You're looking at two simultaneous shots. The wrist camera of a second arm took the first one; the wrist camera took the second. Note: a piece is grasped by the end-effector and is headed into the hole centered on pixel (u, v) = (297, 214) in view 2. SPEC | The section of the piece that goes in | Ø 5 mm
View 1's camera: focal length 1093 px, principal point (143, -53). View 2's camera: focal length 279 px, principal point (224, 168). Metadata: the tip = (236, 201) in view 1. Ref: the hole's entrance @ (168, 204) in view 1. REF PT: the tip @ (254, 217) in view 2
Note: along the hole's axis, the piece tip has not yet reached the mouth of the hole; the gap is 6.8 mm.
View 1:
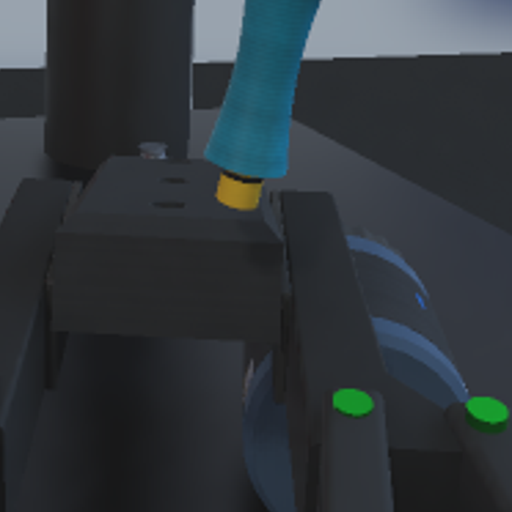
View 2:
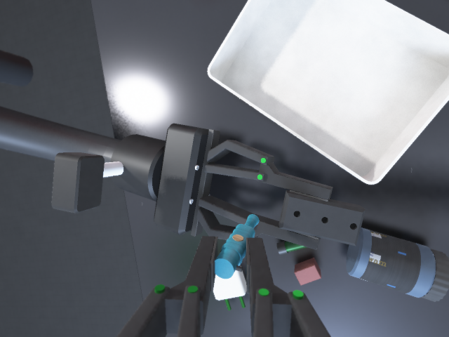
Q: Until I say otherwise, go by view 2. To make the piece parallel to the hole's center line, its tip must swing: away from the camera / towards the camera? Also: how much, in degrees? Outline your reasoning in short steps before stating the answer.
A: Tip at (254, 217)
50 mm back along its center line: (235, 247)
If it were straight, that would be at (250, 239)
The difference has a component of 9.4 px away from the camera
At about 1.48 px/mm, that's 9.4 / 1.48 = 6.4 mm
Its back end leans asin(6.4 / 50) = 7° that way, so its tip points towards the camera
Final answer: Away, 7°
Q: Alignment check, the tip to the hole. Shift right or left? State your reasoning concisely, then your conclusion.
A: Tip at (254, 217), hole at (297, 214)
Gap along the axis ≈ 6.8 mm
Pushed straight in, it lands at (255, 215)
Its miss has a component of 42.0 px left
Scale that way ≈ 1.21 px/mm
Offset = 42.0 / 1.21 = 34.7 mm
Final answer: Right
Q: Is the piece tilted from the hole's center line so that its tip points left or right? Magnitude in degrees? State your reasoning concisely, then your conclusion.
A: Tip at (254, 217)
50 mm back along its center line: (235, 247)
If it were straight, that would be at (250, 239)
The difference has a component of 15.0 px left
At about 1.52 px/mm, that's 15.0 / 1.52 = 9.9 mm
Its back end leans asin(9.9 / 50) = 11° that way, so its tip points right
Final answer: Right, 11°
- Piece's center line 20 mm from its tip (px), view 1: (273, 38)
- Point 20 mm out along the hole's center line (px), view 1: (173, 69)
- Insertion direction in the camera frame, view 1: [-0.04, 1.00, -0.05]
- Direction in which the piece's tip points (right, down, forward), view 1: [-0.20, 0.97, 0.12]
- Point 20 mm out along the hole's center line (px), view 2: (299, 221)
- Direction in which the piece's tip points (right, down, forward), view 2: [0.34, -0.24, 0.91]
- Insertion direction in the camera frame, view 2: [0.16, -0.11, 0.98]
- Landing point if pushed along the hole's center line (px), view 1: (234, 260)
